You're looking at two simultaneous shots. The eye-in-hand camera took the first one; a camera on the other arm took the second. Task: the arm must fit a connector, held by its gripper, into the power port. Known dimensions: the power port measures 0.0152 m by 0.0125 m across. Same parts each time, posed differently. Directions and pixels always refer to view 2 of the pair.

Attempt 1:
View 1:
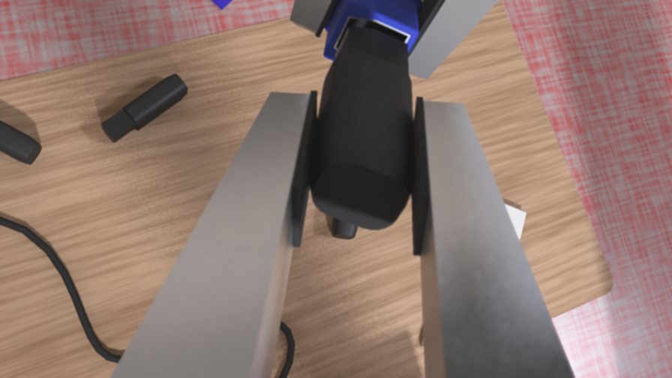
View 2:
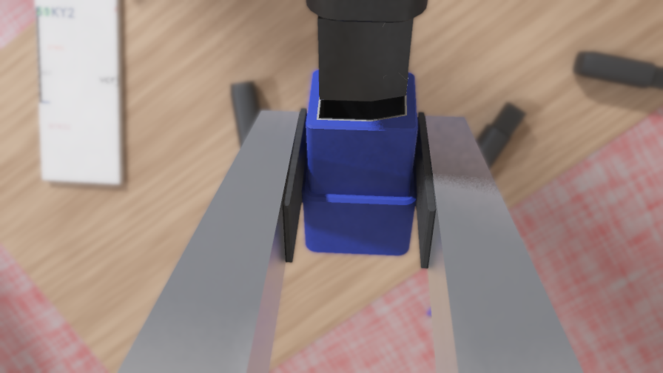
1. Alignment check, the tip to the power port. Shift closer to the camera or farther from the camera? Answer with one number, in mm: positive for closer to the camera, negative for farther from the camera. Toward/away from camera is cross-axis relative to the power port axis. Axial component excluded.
0.0
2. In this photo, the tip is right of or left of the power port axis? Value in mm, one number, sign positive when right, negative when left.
0.0
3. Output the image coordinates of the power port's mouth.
(362, 97)

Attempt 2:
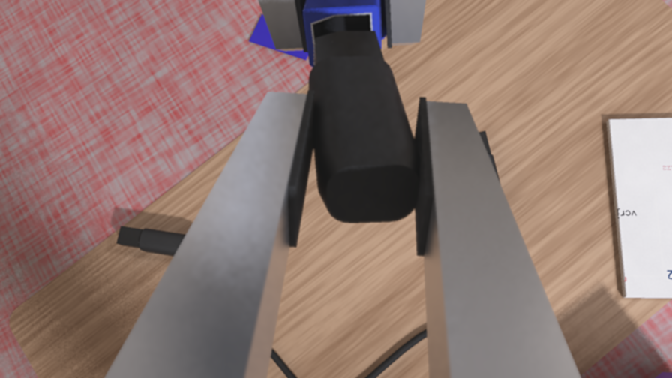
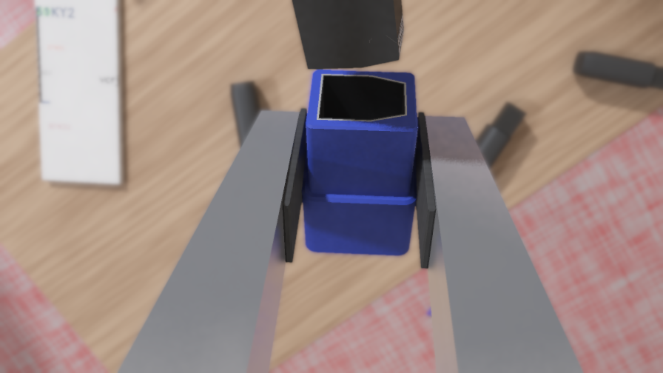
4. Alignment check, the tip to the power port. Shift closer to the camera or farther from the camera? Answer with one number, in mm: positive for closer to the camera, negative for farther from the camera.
-1.4
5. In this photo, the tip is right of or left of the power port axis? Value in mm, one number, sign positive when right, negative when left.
-1.2
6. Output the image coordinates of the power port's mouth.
(362, 97)

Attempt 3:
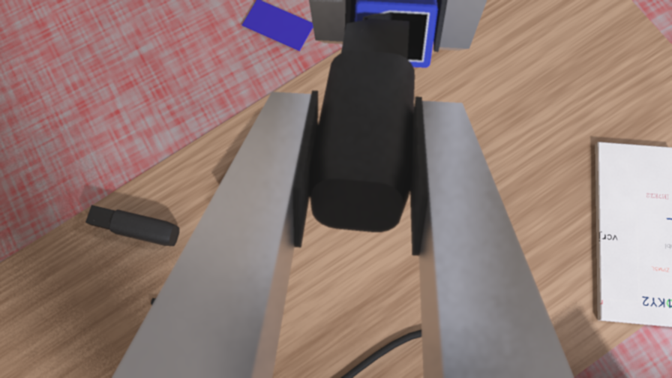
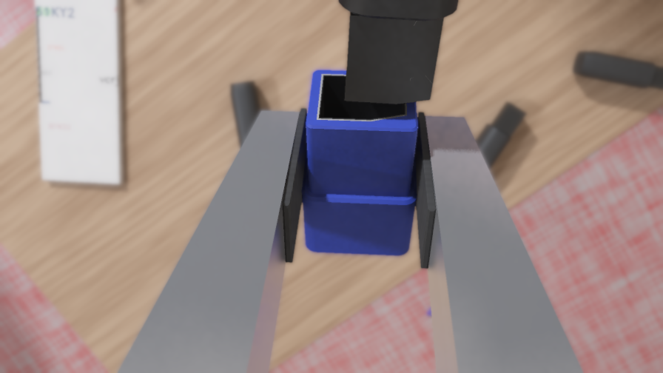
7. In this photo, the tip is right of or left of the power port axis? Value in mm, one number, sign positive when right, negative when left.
4.3
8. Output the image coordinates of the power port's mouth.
(362, 97)

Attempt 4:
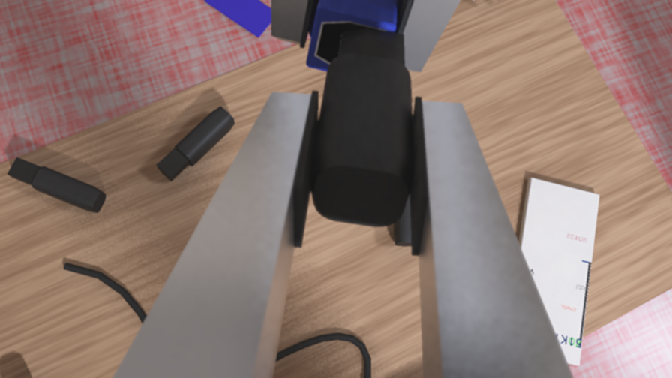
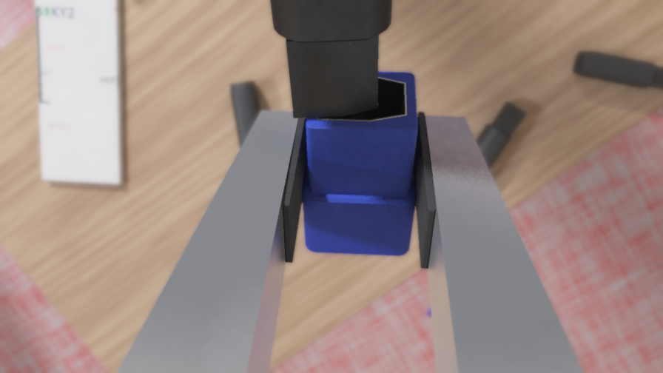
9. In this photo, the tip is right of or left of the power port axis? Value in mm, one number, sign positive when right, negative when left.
-5.1
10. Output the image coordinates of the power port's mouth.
(362, 97)
